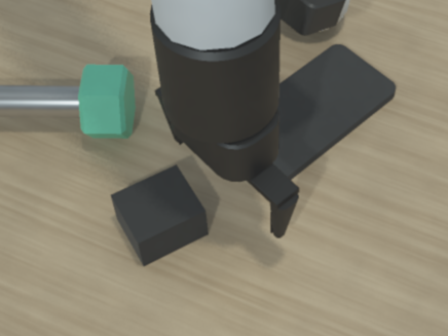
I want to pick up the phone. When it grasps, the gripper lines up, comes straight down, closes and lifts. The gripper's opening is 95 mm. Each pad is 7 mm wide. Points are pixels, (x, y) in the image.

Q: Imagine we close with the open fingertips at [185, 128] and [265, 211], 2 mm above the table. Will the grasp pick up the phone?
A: No
